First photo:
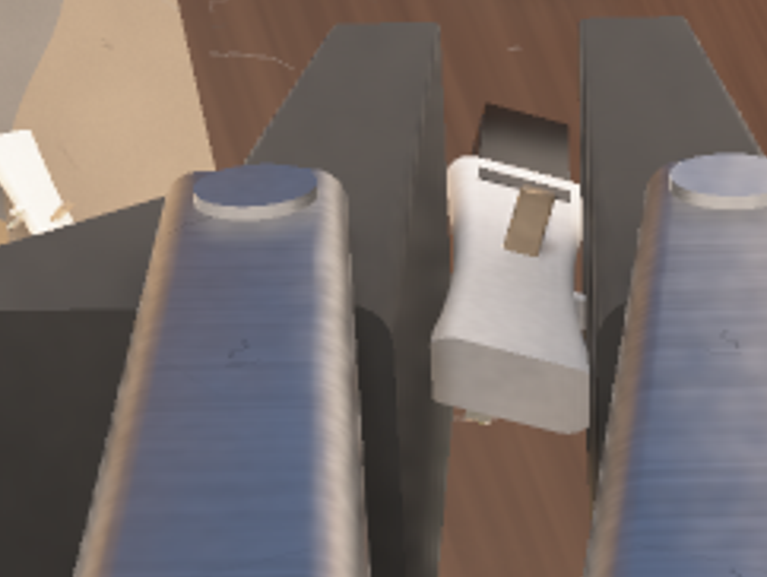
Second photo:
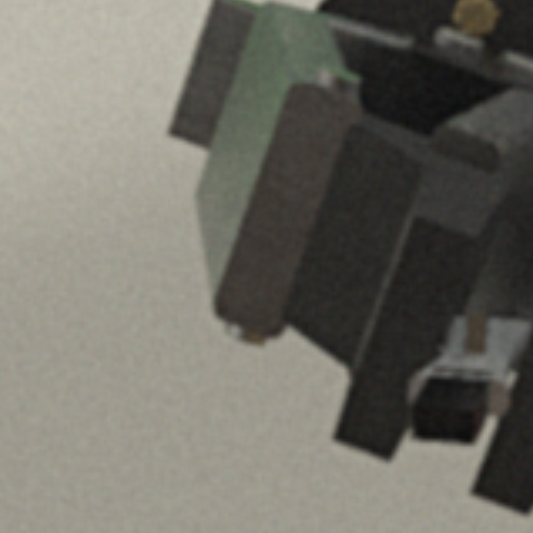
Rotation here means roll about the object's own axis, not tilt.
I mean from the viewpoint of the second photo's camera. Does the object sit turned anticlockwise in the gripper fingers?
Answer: yes
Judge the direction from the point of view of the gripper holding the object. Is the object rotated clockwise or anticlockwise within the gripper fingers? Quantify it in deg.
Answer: clockwise, 17.0°
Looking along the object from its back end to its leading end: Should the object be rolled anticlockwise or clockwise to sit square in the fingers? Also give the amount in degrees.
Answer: anticlockwise, 17.0°
